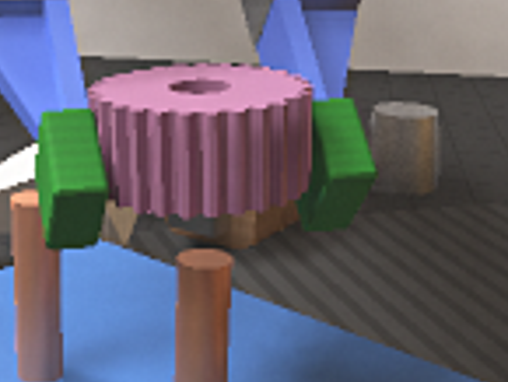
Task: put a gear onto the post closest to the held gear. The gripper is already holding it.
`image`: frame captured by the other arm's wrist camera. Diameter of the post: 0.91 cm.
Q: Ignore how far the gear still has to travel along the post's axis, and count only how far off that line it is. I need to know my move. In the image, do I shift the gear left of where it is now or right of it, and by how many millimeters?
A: Right of it, 1 mm
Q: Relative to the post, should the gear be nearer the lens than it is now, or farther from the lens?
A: Nearer
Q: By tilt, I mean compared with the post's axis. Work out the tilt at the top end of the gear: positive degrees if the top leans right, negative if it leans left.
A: -3°
